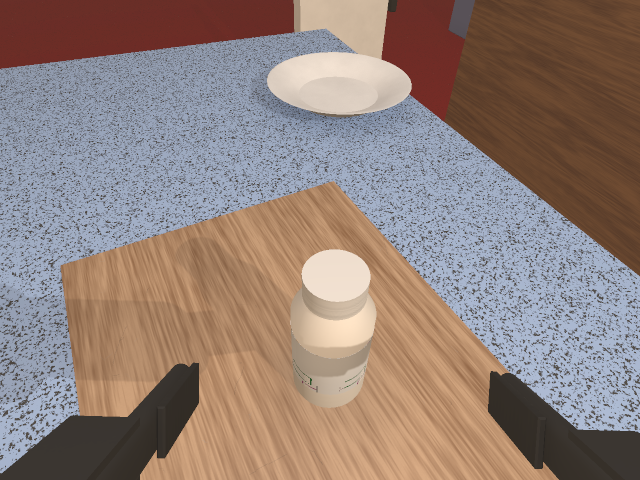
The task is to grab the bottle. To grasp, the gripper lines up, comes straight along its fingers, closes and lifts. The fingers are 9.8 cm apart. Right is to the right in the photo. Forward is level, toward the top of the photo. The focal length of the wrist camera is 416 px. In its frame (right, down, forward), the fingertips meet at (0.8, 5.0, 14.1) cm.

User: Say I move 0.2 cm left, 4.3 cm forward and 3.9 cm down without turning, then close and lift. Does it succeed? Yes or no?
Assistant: Yes

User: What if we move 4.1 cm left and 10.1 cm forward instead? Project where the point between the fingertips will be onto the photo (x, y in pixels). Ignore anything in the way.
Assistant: (255, 197)

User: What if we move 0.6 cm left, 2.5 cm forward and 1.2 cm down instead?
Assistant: (323, 340)
